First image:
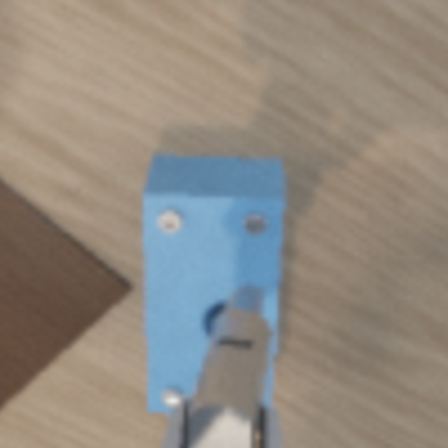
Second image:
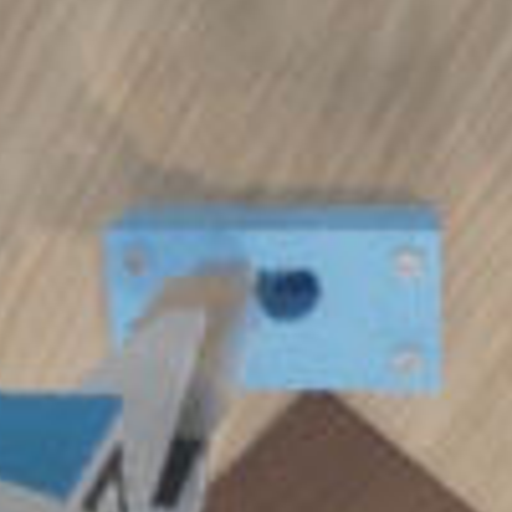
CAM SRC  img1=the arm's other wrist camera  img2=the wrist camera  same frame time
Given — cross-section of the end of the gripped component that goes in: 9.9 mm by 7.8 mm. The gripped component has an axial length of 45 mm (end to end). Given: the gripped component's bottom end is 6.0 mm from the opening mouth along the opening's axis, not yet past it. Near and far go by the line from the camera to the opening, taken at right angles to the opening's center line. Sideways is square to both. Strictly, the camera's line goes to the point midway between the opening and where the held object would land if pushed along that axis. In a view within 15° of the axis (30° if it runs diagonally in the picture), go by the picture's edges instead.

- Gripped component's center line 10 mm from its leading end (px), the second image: (214, 297)

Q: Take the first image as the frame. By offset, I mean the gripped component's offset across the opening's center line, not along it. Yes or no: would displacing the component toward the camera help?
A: No

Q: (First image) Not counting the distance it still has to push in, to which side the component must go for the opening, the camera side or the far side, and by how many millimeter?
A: To the far side, 9 mm.
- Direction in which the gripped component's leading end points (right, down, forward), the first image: [0.14, -0.56, 0.82]

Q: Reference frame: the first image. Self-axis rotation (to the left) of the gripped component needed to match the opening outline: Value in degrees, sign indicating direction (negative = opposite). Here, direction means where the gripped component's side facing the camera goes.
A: 0
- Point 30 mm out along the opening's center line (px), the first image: (223, 412)
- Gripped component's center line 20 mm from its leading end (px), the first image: (238, 358)

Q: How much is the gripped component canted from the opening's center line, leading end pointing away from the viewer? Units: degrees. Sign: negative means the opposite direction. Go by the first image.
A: 2

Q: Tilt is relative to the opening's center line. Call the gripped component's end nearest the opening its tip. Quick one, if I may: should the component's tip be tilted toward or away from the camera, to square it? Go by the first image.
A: Toward
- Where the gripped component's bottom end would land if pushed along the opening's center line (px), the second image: (231, 263)
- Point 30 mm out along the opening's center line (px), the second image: (264, 349)
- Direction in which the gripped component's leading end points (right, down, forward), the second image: [0.04, -0.27, 0.96]

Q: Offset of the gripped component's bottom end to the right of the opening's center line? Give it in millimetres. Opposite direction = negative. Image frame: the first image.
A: 4

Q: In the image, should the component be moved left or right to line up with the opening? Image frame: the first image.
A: Left
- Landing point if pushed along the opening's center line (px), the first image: (251, 289)
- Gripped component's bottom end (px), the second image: (226, 273)

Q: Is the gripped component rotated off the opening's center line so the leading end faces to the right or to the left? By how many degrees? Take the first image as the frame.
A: 6° right
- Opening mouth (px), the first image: (229, 323)
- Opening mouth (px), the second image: (285, 290)
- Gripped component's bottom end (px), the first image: (251, 304)
